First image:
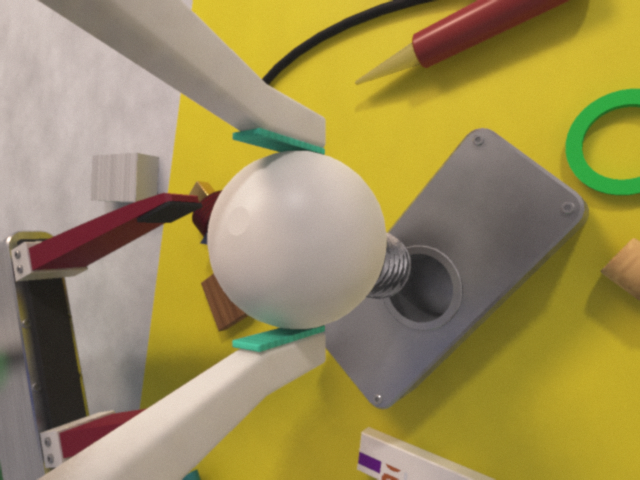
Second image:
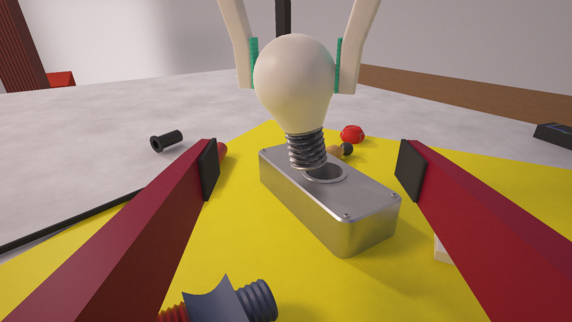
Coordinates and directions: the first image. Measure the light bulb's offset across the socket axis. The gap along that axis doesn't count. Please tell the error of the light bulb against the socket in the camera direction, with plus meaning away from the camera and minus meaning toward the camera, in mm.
+9 mm
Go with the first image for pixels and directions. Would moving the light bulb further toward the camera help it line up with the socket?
Yes
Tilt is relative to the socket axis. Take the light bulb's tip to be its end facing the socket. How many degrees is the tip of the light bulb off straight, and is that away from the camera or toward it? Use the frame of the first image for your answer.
2.9°, away from the camera
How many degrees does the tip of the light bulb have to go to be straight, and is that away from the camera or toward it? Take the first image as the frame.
2.9°, toward the camera
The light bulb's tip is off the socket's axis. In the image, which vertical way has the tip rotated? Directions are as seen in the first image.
Down
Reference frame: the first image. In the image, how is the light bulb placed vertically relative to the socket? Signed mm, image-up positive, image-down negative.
+11 mm
